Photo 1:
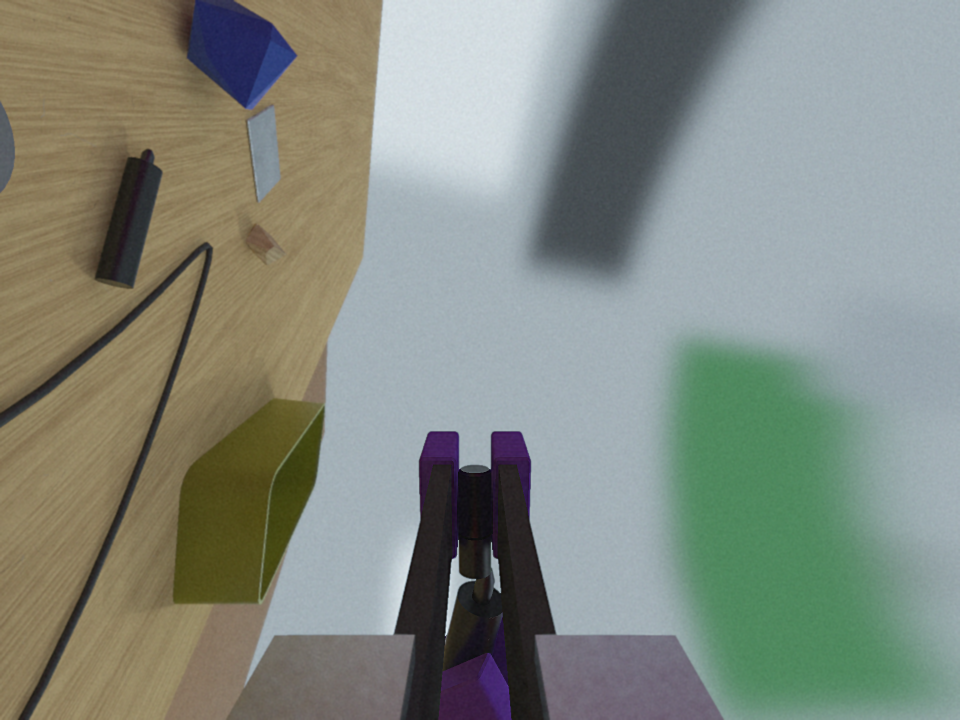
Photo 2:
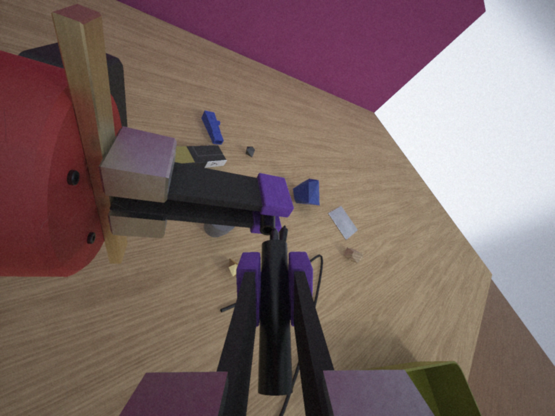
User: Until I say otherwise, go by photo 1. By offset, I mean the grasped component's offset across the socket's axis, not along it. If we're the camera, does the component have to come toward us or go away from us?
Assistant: toward us
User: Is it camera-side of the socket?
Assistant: No.
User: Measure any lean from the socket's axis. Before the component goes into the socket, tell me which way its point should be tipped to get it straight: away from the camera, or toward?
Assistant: Away
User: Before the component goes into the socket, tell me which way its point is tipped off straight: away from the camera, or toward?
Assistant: Toward
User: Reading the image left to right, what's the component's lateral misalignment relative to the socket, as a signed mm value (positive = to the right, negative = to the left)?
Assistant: +3.3 mm
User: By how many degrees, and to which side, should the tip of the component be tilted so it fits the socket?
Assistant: 13° to the left
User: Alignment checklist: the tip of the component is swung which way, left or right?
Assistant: right
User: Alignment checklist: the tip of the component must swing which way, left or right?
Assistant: left
